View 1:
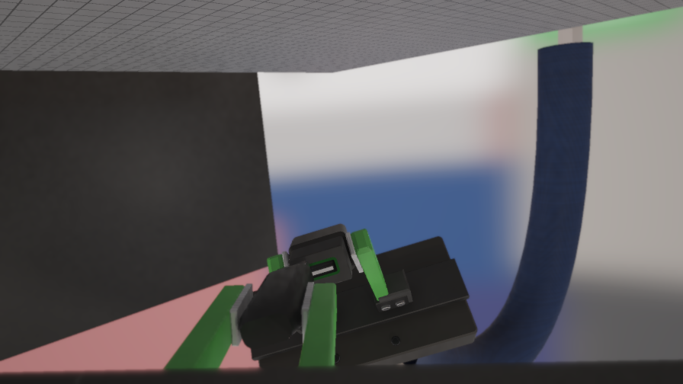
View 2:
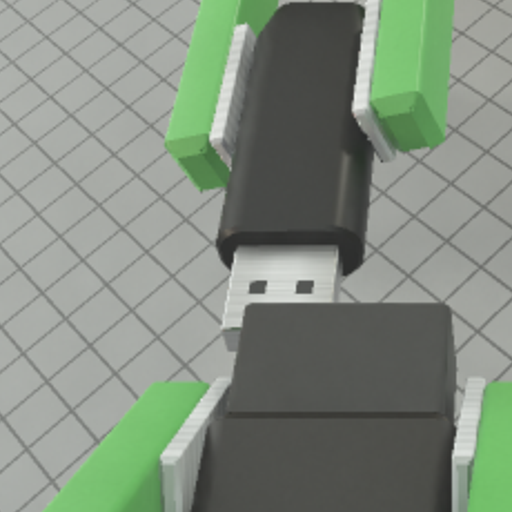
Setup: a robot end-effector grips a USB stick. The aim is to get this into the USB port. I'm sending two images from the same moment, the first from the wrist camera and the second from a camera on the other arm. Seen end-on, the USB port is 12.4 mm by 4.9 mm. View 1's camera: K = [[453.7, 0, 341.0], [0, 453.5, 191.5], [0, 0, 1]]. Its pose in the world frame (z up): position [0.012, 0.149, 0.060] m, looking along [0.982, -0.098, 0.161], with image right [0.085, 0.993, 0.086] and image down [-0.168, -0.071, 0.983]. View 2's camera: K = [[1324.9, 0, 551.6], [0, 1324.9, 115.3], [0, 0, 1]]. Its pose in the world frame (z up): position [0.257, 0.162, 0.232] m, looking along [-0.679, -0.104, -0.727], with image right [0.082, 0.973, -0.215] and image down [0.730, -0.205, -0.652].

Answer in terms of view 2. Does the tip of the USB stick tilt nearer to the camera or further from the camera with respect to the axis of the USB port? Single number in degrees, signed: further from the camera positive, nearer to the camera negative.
-3

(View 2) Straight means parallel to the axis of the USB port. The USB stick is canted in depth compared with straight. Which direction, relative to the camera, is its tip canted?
Toward the camera

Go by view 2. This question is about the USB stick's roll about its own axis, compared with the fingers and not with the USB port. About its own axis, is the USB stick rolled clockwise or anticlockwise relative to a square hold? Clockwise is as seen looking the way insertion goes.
Anticlockwise

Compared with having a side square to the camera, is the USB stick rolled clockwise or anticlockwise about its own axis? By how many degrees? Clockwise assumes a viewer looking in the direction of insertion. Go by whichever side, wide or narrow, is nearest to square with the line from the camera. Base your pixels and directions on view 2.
Clockwise, 12°

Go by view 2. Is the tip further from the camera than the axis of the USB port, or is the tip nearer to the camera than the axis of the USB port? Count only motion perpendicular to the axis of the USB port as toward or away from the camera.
Further

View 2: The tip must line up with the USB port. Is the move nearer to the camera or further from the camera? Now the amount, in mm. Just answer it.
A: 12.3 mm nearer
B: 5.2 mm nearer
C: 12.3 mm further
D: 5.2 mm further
B

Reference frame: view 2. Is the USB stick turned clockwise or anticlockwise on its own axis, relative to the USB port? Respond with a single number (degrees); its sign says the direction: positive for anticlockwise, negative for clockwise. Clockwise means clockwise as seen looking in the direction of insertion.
1

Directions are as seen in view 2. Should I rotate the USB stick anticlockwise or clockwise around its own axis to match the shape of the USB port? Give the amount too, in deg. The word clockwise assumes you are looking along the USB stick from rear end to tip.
Clockwise, 1°

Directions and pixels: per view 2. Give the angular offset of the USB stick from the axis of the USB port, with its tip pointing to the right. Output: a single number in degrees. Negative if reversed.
1

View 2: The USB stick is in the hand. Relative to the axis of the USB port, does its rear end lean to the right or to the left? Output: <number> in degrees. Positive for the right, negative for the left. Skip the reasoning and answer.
-1

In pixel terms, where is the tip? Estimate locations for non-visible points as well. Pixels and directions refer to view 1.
(294, 269)

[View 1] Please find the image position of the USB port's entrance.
(320, 269)

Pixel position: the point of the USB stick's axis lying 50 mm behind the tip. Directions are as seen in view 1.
(268, 326)

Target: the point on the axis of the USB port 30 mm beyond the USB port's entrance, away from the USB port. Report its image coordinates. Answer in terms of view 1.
(315, 301)

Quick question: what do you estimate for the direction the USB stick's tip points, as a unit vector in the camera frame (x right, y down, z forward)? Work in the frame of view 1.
[0.03, -0.13, 0.99]

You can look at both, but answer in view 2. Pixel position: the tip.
(277, 340)

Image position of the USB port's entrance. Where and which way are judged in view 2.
(354, 336)

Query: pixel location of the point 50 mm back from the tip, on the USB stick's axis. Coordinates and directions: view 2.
(322, 36)

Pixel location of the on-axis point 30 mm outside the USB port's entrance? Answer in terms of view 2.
(378, 128)

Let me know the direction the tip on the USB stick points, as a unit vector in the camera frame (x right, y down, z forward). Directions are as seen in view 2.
[0.02, 0.72, -0.69]

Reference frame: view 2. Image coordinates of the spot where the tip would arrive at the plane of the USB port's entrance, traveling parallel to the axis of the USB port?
(275, 353)

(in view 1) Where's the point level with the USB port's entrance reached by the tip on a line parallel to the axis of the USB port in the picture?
(294, 268)

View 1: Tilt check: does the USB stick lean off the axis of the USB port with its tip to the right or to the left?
Right

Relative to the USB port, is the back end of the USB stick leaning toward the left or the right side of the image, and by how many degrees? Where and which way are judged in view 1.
Toward the left side, 2 degrees
